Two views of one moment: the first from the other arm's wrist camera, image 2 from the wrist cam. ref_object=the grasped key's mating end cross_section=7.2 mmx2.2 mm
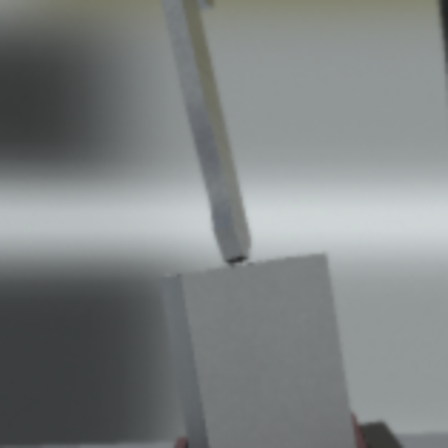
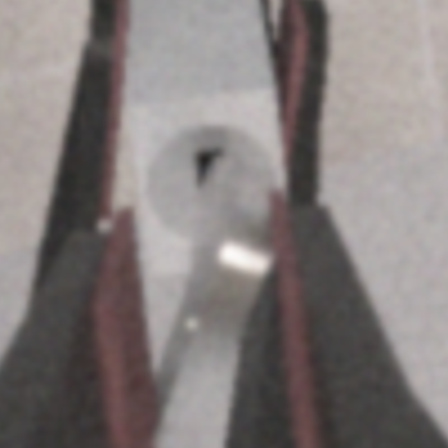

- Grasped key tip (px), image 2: (212, 187)
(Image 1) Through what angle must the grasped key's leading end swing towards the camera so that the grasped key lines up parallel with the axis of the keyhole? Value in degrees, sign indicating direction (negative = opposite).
-16
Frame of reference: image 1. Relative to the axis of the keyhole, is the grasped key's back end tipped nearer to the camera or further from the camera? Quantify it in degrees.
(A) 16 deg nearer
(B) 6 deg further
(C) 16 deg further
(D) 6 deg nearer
C
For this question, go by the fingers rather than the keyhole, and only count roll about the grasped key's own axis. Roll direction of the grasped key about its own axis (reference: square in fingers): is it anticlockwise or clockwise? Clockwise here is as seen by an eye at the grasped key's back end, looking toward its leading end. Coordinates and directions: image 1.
Clockwise
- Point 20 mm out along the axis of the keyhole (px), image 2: (221, 290)
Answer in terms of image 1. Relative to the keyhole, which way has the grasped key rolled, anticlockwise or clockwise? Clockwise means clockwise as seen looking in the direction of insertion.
Clockwise
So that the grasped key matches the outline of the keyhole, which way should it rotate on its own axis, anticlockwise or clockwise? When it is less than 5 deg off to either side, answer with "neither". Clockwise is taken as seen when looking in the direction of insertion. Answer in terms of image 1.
Anticlockwise
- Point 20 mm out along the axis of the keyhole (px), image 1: (206, 73)
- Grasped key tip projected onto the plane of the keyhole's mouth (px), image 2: (212, 184)
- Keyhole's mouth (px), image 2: (212, 184)
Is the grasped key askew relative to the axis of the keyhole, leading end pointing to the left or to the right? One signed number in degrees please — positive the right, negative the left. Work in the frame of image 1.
+3
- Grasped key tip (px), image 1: (236, 260)
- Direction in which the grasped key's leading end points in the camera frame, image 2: [-0.07, -0.14, 0.99]
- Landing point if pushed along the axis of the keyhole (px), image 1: (237, 265)
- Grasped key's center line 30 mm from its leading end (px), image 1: (179, 1)
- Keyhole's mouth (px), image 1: (237, 265)
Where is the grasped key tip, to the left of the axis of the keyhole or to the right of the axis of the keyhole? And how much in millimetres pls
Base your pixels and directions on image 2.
0.0 mm
